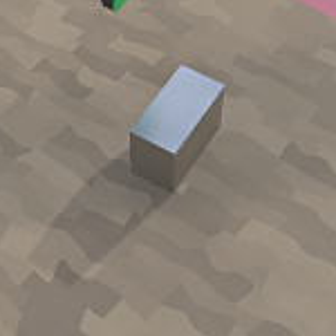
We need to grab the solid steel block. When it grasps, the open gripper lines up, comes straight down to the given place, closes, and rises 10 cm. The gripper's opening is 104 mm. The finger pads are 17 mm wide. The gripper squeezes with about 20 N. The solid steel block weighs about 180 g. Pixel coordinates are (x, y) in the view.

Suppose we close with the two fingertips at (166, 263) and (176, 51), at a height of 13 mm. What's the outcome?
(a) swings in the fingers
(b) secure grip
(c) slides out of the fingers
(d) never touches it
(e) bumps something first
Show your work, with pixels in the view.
Way in: clear.
The fingers overlap it by 16 mm from their tips.
Width at the pads: 44 mm
Once gripped, the pads press on it head-on.
Weight: about 180 g
Center of mass: (177, 129), 2 mm horizontally from the middle of where it's gripped
The pads can hold that.
Answer: b
